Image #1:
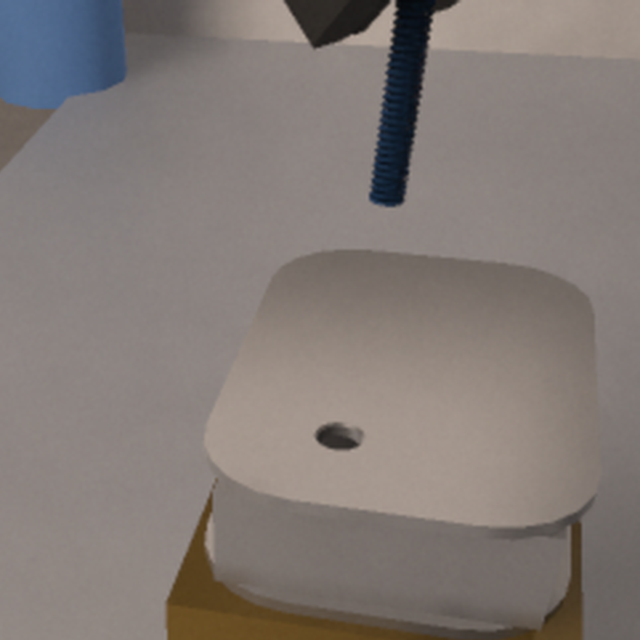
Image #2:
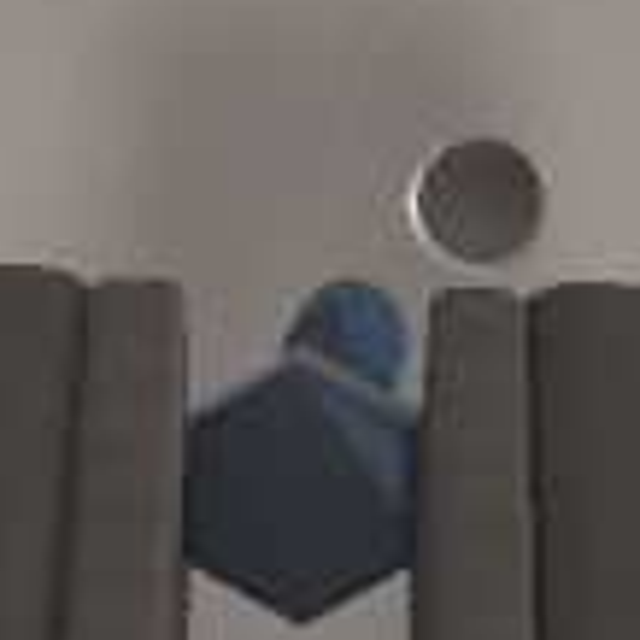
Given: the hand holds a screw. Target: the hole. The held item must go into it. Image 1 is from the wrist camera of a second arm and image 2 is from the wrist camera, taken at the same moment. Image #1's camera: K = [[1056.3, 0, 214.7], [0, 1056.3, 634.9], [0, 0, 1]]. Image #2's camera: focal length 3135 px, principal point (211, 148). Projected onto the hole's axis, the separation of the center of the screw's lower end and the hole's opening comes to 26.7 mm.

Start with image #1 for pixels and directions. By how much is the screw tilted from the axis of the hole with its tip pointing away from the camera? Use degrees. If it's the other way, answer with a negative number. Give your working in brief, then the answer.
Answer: Tip at (386, 200)
10 mm back along its center line: (401, 100)
If it were straight, that would be at (397, 101)
The difference has a component of 1.7 px farther from the camera
At about 3.18 px/mm, that's 1.7 / 3.18 = 0.5 mm
Its rear end leans asin(0.5 / 10) = 3° that way, so its tip points closer to the camera
=> -3

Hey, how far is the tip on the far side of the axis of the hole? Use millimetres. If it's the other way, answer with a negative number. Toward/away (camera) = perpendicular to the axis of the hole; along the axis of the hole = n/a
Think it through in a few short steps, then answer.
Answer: Tip at (386, 200), hole at (339, 436)
Gap along the axis ≈ 26.7 mm
Pushed straight in, it lands at (363, 415)
Its miss has a component of 22.8 px farther from the camera
Scale that way ≈ 4.4 px/mm
Offset = 22.8 / 4.4 = 5.2 mm
=> 5.2
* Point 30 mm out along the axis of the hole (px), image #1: (362, 186)
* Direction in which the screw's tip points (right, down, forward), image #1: [-0.04, 0.75, 0.66]
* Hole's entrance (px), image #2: (480, 203)
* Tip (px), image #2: (351, 333)
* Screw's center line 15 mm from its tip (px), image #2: (322, 421)
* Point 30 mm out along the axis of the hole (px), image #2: (526, 323)
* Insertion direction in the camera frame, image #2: [0.04, -0.11, 0.99]
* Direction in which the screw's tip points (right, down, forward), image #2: [0.10, -0.11, 0.99]
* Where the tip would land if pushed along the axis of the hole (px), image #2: (345, 225)
